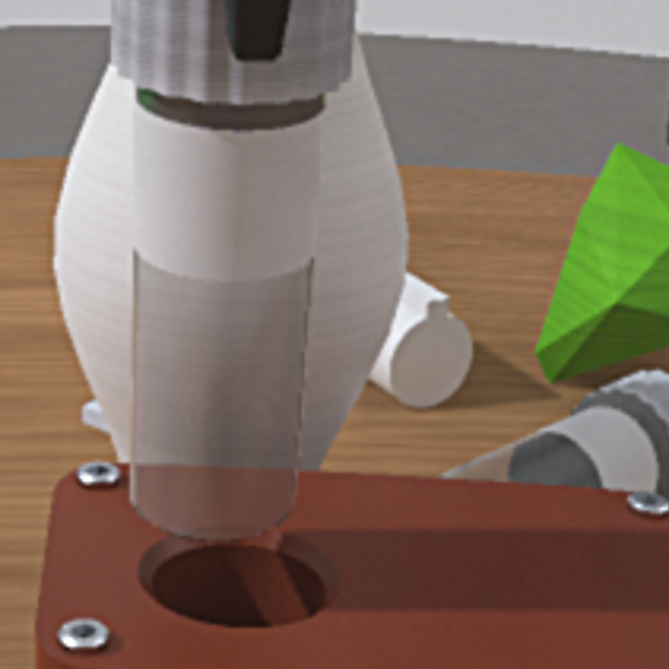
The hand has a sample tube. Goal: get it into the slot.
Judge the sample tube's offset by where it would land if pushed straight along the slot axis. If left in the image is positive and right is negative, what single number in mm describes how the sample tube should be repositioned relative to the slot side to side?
-3.6 mm
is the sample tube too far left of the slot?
yes
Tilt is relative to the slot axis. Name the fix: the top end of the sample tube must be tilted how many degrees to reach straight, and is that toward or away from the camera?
6 degrees away from the camera
